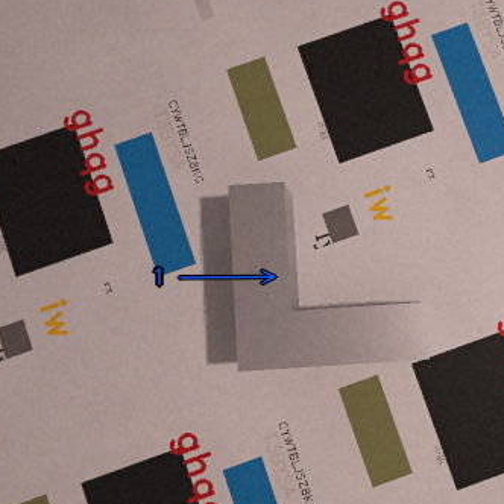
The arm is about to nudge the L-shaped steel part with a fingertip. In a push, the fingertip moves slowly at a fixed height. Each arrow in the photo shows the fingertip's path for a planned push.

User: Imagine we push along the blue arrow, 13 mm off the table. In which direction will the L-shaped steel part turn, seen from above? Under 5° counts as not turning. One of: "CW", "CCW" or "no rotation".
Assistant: CW

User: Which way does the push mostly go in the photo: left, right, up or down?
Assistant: right

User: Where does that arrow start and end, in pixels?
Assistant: From (180, 277) to (274, 276)
